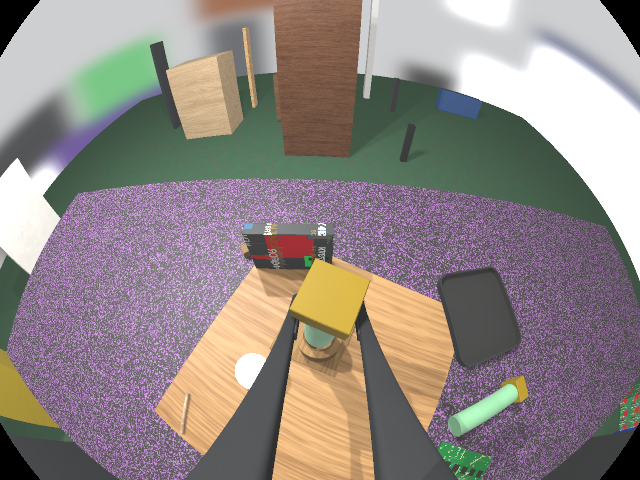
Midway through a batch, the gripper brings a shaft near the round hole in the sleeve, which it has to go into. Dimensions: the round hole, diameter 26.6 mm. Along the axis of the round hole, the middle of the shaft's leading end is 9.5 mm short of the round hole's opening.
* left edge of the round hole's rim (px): (305, 335)
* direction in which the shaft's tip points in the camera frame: [-0.06, 0.55, 0.83]
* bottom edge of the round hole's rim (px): (319, 349)
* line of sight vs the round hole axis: 12.7°
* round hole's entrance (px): (319, 335)
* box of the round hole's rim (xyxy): [305, 322, 333, 349]
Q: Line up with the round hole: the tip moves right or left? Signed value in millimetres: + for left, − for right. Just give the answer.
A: 0
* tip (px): (319, 333)
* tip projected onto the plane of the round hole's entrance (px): (319, 335)
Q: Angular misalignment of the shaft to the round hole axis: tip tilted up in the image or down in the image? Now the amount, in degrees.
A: up, 3.2°
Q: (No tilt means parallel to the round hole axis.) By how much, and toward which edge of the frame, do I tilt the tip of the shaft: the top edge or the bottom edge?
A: 3.2° toward the bottom edge
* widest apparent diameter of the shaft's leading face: 29 px
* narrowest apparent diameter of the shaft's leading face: 28 px
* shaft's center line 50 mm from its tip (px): (323, 321)
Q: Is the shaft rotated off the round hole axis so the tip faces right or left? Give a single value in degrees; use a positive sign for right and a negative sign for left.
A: -3.0
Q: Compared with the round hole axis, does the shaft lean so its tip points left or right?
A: left
